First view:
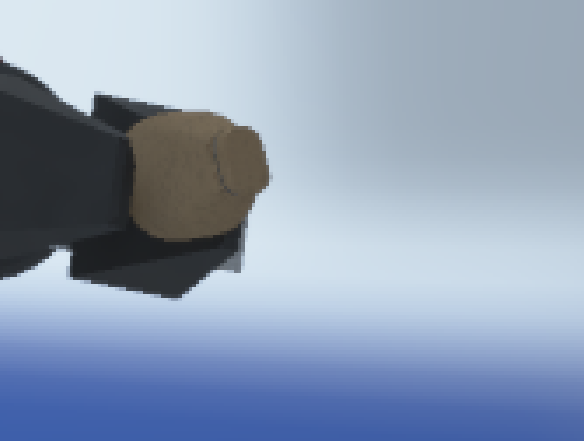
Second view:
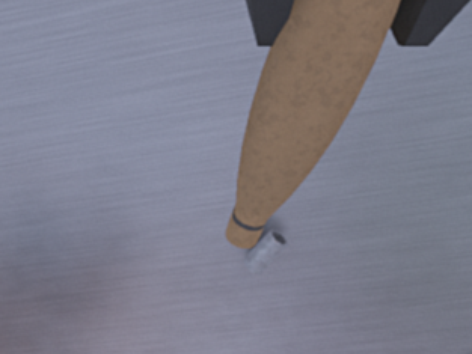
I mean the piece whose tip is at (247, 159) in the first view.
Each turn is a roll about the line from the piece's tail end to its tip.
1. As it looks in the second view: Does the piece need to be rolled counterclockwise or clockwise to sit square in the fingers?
Counterclockwise
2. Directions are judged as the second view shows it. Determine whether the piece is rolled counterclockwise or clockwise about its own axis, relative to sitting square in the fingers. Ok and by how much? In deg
Clockwise, 19°
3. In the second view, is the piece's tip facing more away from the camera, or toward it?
Away
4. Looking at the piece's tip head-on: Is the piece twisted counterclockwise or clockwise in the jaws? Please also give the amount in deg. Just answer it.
Counterclockwise, 19°
